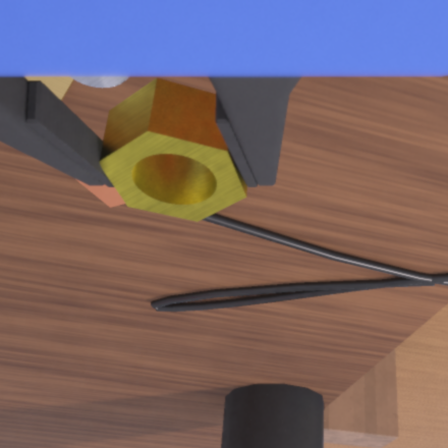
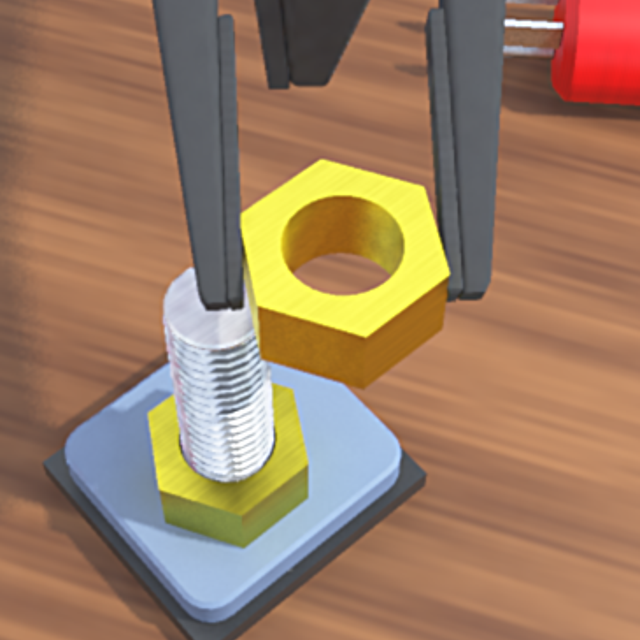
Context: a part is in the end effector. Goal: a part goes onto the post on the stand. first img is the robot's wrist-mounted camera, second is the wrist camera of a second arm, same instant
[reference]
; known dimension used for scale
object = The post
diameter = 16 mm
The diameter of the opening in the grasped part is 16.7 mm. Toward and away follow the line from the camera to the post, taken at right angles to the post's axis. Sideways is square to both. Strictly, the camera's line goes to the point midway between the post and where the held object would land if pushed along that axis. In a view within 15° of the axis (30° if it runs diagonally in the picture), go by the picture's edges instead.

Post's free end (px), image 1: (93, 62)
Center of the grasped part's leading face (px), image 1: (182, 128)
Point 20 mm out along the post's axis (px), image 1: (75, 139)
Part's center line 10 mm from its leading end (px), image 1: (176, 166)
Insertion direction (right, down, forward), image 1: [0.00, -0.88, 0.48]
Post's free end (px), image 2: (215, 303)
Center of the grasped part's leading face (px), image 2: (341, 301)
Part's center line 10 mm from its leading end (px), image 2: (342, 260)
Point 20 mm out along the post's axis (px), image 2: (207, 224)
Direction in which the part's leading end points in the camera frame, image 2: [-0.01, 0.57, 0.82]
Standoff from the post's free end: 1.1 cm
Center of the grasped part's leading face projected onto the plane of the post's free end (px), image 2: (340, 342)
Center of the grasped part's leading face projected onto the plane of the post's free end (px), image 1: (187, 89)

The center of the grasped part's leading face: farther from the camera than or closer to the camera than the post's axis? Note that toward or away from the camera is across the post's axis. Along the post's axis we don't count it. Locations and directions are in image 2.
Closer

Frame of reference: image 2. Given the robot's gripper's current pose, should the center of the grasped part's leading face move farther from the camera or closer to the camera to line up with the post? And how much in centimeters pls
Farther, 0.7 cm

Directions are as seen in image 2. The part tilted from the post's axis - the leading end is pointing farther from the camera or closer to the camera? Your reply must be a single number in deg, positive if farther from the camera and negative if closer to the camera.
-1

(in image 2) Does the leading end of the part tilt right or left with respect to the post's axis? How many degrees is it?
0°

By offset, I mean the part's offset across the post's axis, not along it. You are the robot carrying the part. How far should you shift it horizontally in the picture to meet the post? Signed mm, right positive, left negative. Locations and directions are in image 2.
-18 mm

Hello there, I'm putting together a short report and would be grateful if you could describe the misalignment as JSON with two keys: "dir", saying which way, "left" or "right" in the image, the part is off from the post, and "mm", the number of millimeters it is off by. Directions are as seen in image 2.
{"dir": "right", "mm": 18}
